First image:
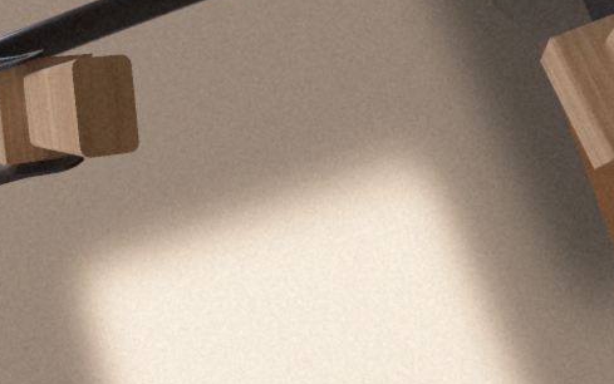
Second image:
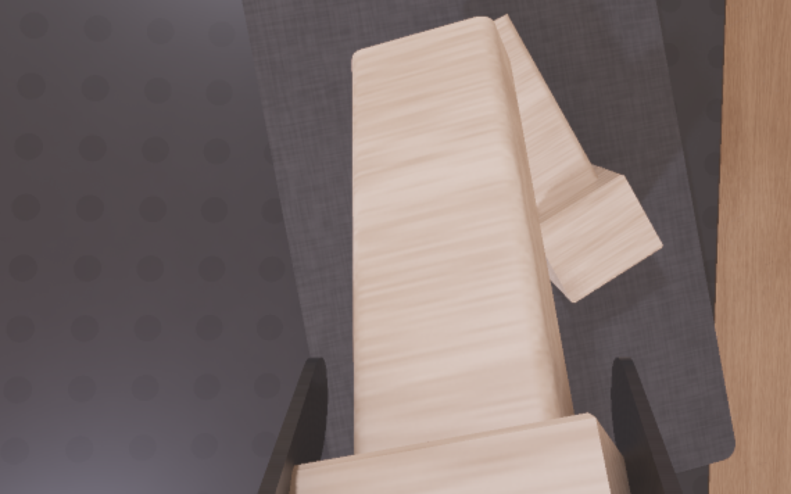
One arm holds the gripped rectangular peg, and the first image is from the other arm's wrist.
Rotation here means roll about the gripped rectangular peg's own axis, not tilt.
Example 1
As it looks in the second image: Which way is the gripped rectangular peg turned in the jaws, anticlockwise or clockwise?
Anticlockwise
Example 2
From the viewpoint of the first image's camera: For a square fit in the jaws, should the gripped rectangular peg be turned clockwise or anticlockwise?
Anticlockwise
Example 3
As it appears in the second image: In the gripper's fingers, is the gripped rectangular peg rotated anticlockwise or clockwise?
Anticlockwise
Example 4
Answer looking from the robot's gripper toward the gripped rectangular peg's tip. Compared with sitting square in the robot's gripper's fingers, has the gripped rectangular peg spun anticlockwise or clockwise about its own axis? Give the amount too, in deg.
Anticlockwise, 17°
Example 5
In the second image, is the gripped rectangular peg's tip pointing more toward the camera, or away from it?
Away
